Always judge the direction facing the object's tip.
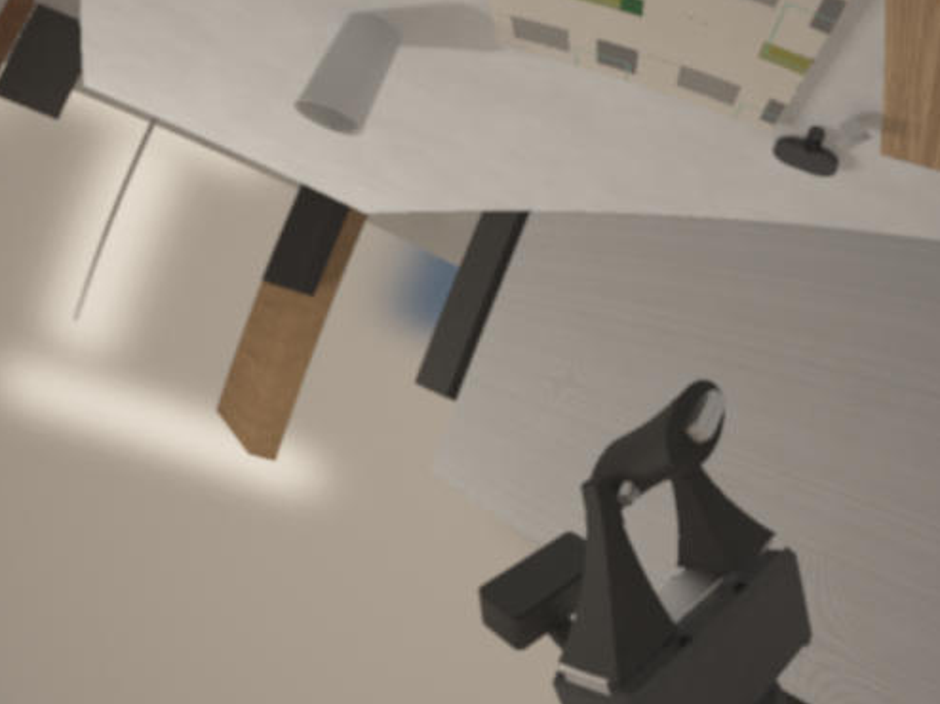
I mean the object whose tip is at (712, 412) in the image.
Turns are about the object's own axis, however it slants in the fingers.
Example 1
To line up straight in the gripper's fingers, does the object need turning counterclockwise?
no

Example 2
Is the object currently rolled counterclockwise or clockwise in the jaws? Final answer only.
counterclockwise
